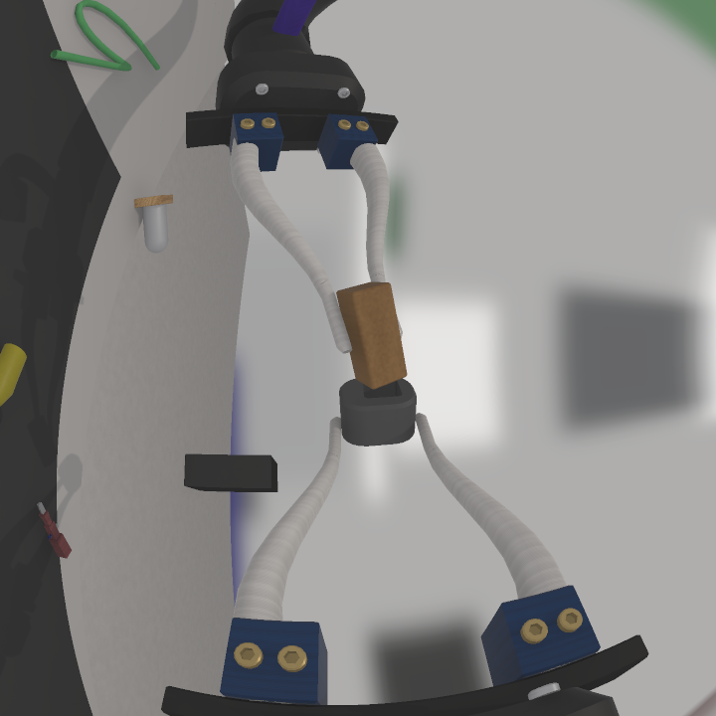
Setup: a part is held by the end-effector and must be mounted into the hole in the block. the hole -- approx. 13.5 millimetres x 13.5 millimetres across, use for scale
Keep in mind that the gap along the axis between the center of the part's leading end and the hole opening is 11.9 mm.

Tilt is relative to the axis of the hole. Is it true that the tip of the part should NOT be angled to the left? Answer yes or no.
no
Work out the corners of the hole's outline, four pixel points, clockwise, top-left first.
x=361, y=380, x=396, y=378, x=403, y=395, x=364, y=398
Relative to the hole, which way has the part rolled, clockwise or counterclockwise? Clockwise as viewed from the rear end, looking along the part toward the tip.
Counterclockwise
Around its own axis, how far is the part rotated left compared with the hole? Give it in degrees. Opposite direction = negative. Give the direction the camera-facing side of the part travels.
-22
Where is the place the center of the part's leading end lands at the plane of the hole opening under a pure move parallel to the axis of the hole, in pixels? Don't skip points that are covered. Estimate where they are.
x=381, y=410
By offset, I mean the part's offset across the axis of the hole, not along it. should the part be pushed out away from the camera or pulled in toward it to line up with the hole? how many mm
pushed out away from the camera, 15.4 mm
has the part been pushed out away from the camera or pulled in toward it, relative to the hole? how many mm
pulled in toward the camera, 15.4 mm
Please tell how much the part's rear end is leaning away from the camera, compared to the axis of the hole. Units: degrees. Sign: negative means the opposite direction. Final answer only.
+5
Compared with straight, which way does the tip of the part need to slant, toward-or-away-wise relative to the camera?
Away from the camera
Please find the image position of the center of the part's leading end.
x=381, y=378
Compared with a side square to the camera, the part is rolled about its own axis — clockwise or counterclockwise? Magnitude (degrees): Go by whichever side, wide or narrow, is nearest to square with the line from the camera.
Counterclockwise, 25°
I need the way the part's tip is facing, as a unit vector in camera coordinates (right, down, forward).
[0.20, 0.93, 0.31]
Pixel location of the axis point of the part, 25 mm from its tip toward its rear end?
x=365, y=299
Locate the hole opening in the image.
x=381, y=387
